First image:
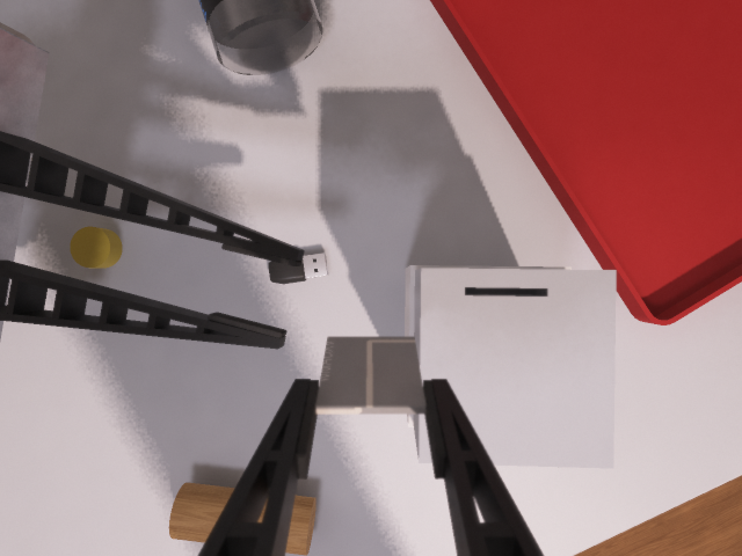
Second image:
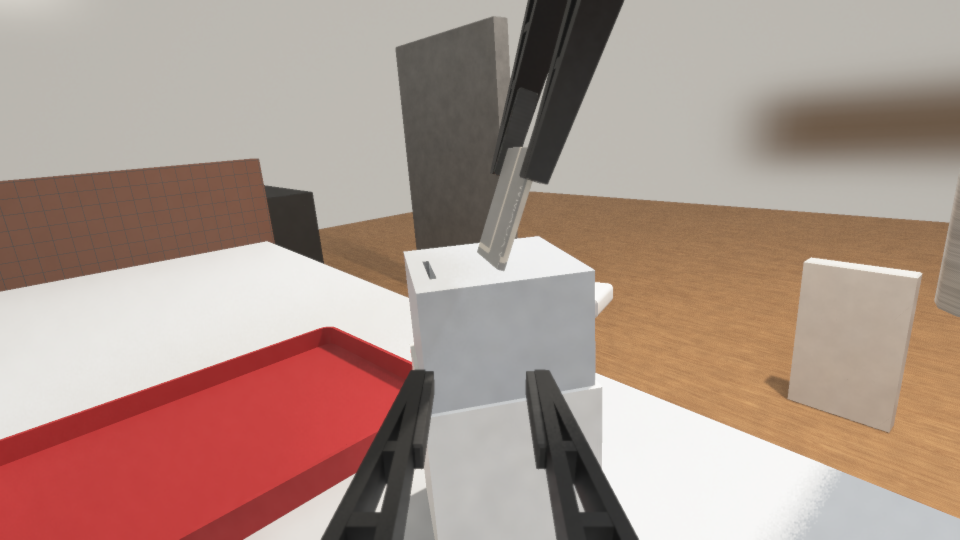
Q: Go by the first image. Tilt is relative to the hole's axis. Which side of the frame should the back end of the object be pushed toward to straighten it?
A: Left
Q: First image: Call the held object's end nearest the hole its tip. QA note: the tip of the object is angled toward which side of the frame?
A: Left
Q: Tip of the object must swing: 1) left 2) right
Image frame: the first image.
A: 2
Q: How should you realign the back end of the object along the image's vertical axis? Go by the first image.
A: Tilt it up
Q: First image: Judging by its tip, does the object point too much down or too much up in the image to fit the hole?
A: up
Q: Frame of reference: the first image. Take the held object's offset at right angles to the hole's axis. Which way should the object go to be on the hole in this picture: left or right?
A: right
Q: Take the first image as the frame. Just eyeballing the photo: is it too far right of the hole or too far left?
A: It's too far left.
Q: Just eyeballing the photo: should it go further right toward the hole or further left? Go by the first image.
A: It should go further right.
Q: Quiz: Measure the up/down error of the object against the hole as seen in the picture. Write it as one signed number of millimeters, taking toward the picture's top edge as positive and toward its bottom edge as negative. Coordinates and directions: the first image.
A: -12.9 mm
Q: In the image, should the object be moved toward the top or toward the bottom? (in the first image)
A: Top
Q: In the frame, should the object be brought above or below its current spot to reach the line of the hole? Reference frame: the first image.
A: Above
